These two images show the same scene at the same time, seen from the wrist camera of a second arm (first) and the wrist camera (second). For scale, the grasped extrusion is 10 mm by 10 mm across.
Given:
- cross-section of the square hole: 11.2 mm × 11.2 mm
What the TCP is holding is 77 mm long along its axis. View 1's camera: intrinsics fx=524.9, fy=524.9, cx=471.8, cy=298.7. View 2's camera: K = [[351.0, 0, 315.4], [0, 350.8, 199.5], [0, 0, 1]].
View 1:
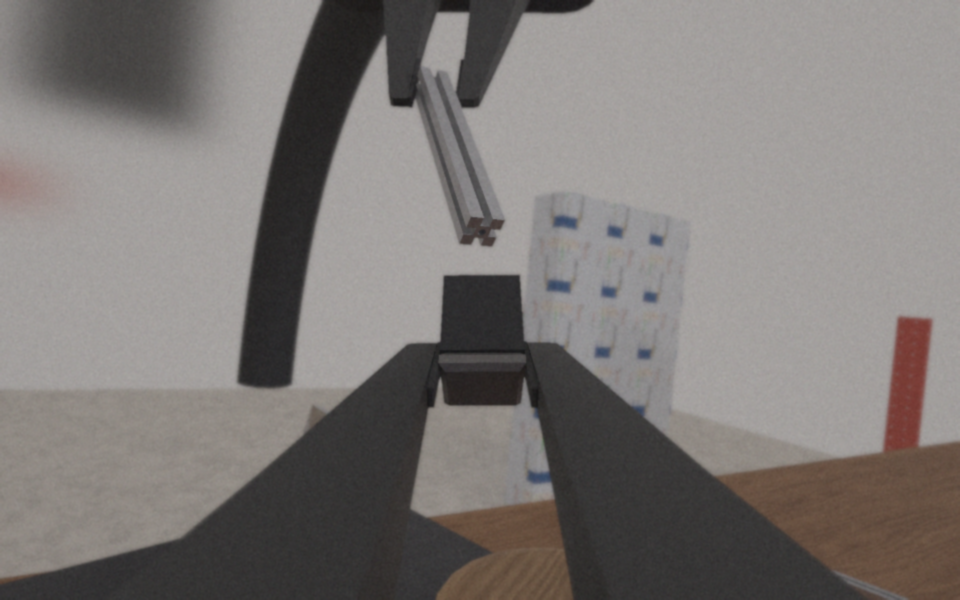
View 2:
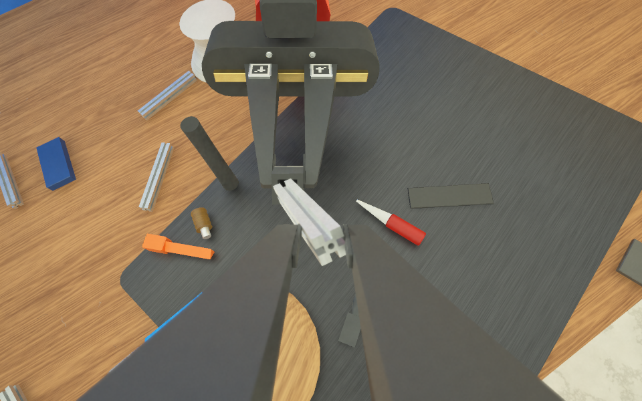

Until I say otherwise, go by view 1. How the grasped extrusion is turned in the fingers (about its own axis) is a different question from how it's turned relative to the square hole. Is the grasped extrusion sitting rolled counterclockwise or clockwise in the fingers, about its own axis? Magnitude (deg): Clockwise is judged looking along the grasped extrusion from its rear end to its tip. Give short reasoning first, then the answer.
Across its tip, its midline runs from (464, 230) to (498, 233)
Square in the fingers, that would run from (463, 235) to (500, 229)
So it's rolled about 20° counterclockwise
=> counterclockwise, 20°
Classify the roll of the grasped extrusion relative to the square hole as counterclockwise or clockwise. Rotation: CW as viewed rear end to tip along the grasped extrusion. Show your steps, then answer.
Across its tip, its midline runs from (464, 230) to (498, 233)
Matched to the square hole, that would run from (463, 235) to (500, 229)
So it's rolled about 20° counterclockwise
=> counterclockwise
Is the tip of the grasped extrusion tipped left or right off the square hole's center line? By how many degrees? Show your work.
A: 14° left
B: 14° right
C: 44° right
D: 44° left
Tip at (482, 232)
50 mm back along its center line: (445, 125)
If it were straight, that would be at (481, 124)
The difference has a component of 35.9 px left
At about 3.08 px/mm, that's 35.9 / 3.08 = 11.7 mm
Its rear end leans asin(11.7 / 50) = 14° that way, so its tip points right
=> B
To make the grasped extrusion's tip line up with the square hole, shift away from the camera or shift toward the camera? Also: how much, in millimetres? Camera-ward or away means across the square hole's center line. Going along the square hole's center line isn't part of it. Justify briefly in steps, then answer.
View 1: tip at (482, 232), square hole at (481, 298)
View 2: tip at (285, 190), square hole at (287, 189)
Let g be the gap along the axis, d the offset away from view 1's camera, and s the offset to the right in view 1
s ≈ 0.2 mm
In view 1 it looks 17.6 mm out along the axis: 0.78 g - 0.62 d = 17.6
In view 2 it looks 1.1 mm out along the axis: 0.24 g + 0.95 d + 0.19 s = 1.1
Solving: g = 19.5 mm, d = -3.8 mm
=> away, 3.8 mm
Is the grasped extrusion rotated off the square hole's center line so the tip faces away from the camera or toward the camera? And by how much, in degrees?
away, 1°
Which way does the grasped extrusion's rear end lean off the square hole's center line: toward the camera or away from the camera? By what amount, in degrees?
toward, 1°
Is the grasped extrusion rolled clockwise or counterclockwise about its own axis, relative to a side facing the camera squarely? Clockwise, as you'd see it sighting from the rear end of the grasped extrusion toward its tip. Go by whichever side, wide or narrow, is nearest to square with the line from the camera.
counterclockwise
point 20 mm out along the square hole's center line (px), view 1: (481, 241)
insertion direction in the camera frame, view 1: [-0.01, 0.78, -0.62]
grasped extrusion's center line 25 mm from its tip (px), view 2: (295, 203)
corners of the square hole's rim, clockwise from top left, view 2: (277, 179), (297, 179), (297, 198), (278, 198)
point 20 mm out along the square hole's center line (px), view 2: (285, 198)
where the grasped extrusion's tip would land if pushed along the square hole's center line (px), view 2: (287, 182)
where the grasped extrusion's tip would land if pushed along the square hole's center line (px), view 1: (482, 288)
